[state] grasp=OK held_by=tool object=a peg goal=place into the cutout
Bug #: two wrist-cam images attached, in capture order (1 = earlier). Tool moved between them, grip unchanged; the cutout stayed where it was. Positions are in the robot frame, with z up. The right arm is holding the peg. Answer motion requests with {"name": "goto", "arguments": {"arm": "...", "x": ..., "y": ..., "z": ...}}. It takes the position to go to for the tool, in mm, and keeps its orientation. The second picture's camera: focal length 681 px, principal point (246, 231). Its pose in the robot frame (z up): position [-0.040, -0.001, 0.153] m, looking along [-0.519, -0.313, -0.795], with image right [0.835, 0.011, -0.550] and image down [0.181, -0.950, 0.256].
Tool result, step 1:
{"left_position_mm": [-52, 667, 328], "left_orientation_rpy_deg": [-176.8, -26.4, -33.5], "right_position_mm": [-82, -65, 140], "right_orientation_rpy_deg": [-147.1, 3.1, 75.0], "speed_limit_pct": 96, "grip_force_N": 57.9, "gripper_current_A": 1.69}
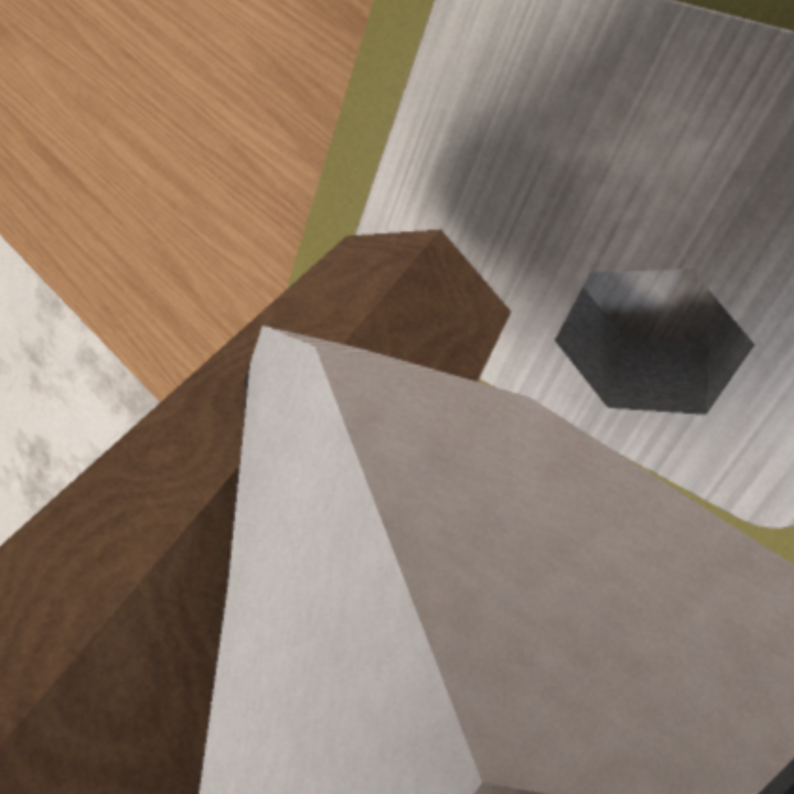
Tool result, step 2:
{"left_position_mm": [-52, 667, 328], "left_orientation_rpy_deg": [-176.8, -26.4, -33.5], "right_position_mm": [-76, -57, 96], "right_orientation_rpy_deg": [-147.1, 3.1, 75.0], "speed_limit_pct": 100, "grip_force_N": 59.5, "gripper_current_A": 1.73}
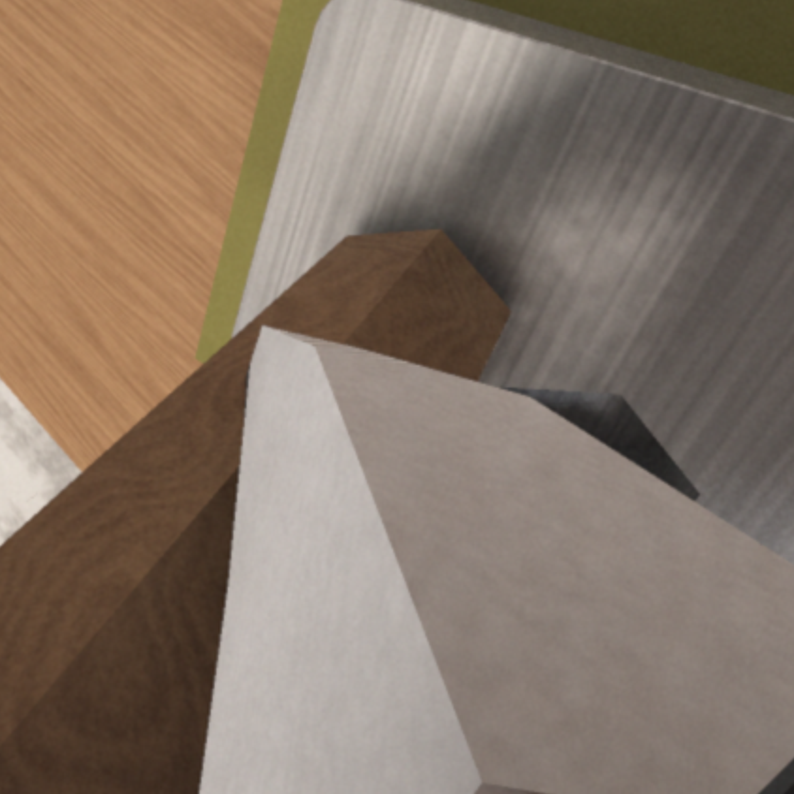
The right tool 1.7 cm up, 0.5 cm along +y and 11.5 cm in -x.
{"name": "goto", "arguments": {"arm": "right", "x": -191, "y": -52, "z": 113}}
